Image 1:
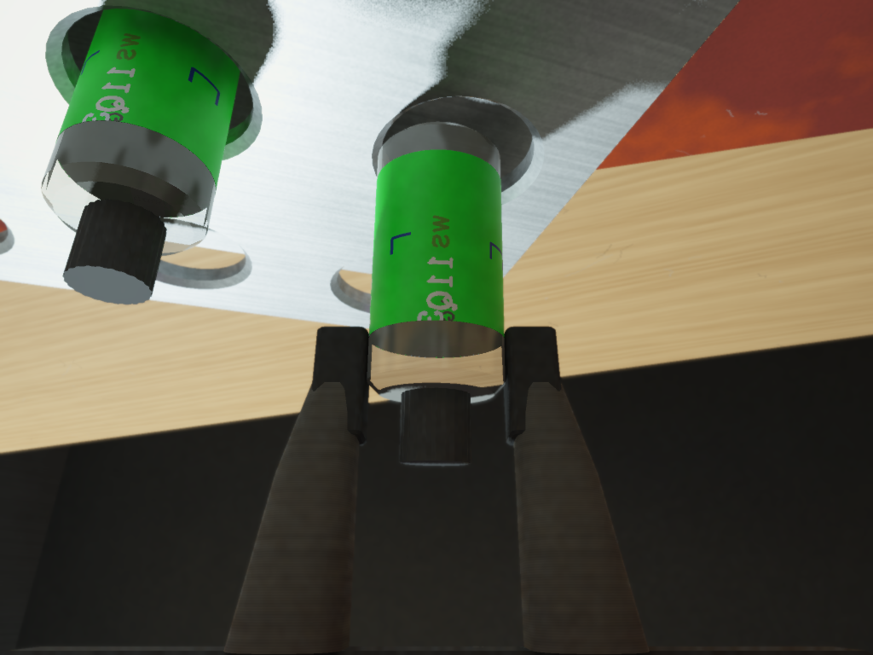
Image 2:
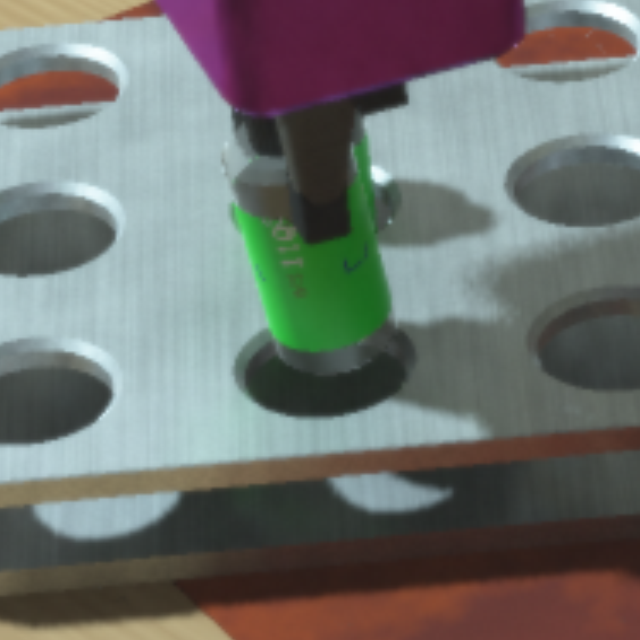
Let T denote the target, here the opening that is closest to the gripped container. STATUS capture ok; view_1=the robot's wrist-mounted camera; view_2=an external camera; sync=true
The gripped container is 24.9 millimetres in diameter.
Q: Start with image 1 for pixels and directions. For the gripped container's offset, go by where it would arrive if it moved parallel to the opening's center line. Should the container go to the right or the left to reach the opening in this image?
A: The right

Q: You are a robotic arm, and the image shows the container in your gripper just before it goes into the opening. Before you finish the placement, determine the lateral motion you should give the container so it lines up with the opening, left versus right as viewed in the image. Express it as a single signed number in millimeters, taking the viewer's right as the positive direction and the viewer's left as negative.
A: +4 mm

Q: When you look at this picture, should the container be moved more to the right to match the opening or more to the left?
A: right

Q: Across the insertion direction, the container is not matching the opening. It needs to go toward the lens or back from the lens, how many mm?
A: Back from the lens, 5 mm.

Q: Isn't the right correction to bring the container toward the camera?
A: No

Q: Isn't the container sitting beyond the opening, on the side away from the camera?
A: No

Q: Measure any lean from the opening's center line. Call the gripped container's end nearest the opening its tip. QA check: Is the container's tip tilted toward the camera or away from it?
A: The tip is tilted 8° toward the camera.
